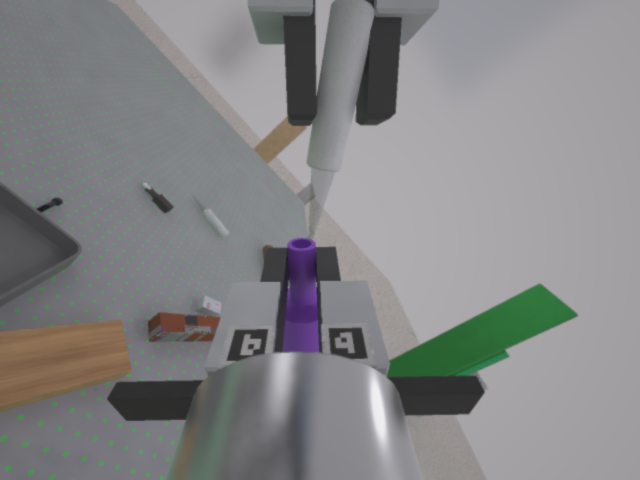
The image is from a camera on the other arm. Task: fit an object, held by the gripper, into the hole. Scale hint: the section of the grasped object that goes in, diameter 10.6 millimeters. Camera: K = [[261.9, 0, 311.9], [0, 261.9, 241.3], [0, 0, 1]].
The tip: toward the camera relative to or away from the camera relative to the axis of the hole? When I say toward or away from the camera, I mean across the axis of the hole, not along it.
toward
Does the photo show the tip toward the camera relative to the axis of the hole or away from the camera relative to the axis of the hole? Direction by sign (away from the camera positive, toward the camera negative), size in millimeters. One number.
-10.9
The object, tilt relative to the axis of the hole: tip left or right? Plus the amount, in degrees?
left, 10.1°
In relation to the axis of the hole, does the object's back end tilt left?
no
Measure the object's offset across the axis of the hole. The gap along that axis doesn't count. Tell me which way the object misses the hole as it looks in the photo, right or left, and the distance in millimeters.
Right, 4.5 millimeters
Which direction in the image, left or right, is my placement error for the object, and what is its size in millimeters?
Right, 4.5 mm
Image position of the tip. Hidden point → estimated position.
[310, 240]
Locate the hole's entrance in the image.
[301, 243]
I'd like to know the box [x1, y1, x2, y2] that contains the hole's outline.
[291, 239, 311, 248]
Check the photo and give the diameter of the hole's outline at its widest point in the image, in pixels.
20 px
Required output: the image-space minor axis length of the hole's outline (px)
9 px
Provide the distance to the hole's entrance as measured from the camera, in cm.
14.2 cm
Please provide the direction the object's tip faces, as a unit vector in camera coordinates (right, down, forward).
[-0.17, 0.89, 0.43]
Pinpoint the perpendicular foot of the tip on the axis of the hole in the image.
[301, 231]
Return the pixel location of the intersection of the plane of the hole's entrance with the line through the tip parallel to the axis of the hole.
[310, 253]
